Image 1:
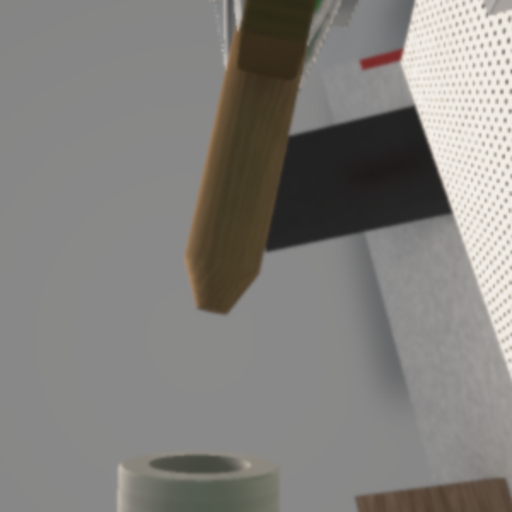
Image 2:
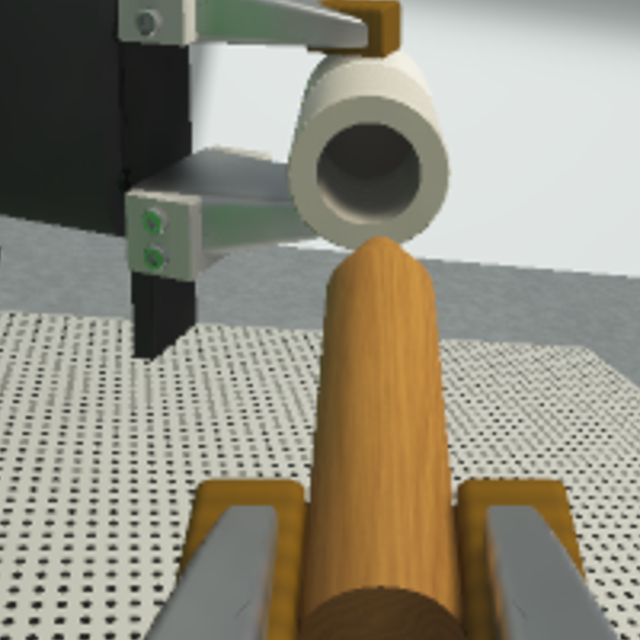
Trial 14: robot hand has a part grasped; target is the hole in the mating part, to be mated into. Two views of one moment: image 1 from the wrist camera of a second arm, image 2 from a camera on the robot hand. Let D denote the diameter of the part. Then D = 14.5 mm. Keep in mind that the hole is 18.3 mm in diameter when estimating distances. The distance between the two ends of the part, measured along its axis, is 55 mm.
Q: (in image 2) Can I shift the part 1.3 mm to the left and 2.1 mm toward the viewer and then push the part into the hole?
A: Not yet. Swing the part's back end 12° toward the viewer, pivoting on its tip. Then make that move, and slide it straight in.
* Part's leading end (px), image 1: (211, 311)
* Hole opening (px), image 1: (199, 463)
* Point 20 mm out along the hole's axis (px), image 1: (200, 352)
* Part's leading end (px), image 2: (380, 254)
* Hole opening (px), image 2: (368, 173)
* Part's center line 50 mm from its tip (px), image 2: (380, 597)
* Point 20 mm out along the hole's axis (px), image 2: (369, 219)
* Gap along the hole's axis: 27.8 mm
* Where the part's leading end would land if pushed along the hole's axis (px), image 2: (376, 185)
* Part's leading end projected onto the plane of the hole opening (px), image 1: (210, 462)
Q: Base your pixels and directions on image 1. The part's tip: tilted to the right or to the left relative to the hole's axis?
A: Left
